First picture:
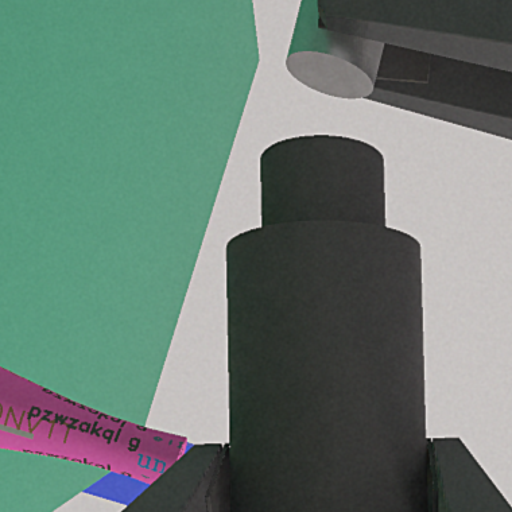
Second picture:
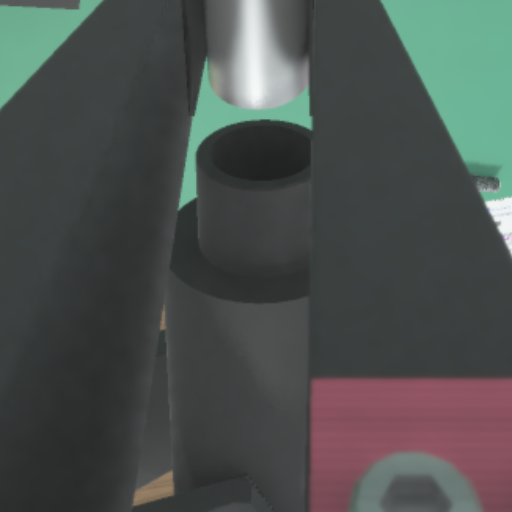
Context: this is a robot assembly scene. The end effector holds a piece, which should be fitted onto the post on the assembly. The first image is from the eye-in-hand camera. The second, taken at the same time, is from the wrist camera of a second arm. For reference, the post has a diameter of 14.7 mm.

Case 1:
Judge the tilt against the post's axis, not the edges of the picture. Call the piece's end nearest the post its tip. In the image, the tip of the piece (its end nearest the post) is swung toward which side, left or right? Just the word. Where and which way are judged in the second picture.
right
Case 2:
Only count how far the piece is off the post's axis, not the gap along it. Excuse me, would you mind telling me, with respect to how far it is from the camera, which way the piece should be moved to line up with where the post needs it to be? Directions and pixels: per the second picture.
Farther from the camera
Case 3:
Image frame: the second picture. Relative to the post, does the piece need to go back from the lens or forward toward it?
Back from the lens, 2.1 mm.
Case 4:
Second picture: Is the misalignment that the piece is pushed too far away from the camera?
No
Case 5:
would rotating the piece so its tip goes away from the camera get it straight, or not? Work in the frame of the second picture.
no
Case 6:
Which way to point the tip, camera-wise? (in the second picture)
Toward the camera.
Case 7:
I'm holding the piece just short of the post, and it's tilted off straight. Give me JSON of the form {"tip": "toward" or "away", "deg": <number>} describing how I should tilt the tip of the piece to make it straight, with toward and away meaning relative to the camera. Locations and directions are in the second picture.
{"tip": "toward", "deg": 15}
